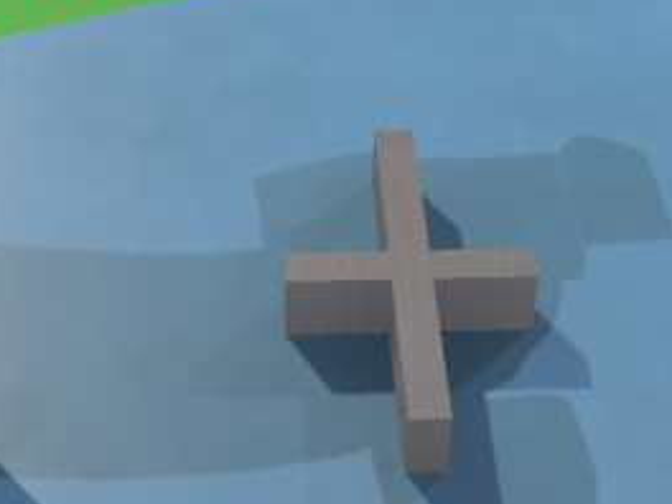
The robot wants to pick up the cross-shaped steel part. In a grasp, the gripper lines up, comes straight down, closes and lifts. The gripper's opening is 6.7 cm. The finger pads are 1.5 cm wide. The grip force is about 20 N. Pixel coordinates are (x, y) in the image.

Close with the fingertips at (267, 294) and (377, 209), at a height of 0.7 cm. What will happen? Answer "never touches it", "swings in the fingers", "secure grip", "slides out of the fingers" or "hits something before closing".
hits something before closing
